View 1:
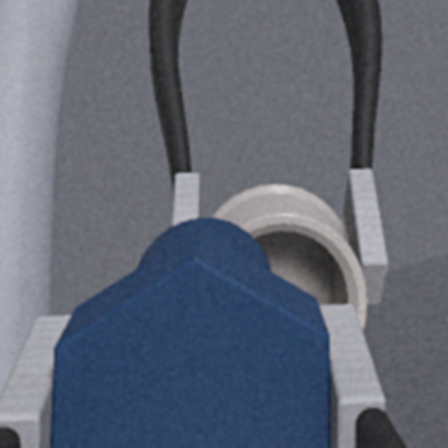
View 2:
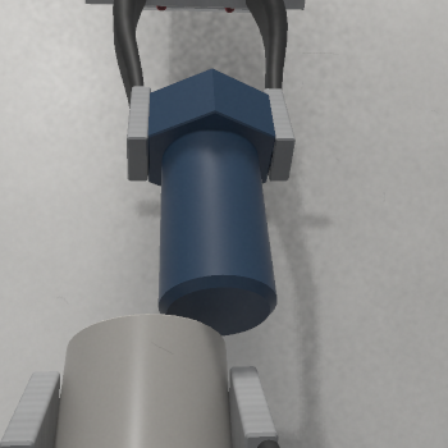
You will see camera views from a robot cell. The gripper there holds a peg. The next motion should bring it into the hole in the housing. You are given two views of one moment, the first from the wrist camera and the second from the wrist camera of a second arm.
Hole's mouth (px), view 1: [282, 304]
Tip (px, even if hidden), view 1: [203, 288]
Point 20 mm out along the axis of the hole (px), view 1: [289, 335]
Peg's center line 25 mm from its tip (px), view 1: [200, 327]
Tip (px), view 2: [218, 313]
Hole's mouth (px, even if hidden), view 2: [147, 350]
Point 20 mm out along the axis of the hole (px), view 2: [150, 273]
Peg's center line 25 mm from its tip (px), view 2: [213, 225]
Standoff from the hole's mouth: 6.1 mm
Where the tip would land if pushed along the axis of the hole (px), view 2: [219, 338]
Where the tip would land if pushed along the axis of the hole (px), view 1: [204, 280]
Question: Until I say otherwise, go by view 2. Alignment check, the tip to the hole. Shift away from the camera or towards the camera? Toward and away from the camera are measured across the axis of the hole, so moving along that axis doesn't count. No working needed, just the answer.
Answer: Away
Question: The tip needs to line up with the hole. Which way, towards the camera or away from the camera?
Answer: Away
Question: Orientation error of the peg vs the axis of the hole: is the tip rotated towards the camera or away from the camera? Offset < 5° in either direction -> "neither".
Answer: neither
